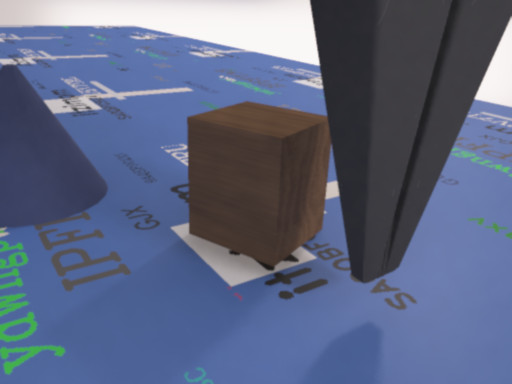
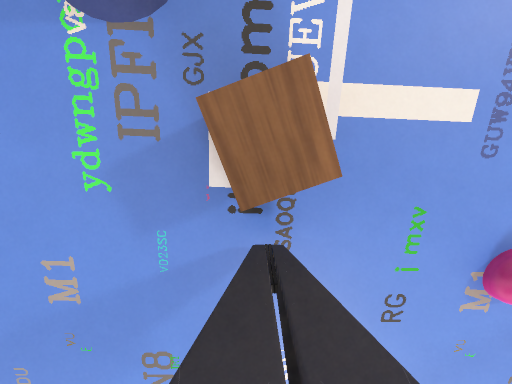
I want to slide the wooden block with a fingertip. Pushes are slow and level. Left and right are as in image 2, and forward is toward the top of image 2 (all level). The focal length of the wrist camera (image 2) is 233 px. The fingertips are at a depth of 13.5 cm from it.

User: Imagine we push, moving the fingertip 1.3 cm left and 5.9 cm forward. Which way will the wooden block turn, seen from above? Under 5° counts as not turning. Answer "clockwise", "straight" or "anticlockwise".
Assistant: clockwise

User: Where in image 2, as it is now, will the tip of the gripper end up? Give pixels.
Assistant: (244, 144)

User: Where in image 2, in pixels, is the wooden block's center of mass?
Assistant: (267, 136)

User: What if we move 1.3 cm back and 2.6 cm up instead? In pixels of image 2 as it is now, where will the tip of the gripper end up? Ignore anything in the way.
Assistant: (271, 297)
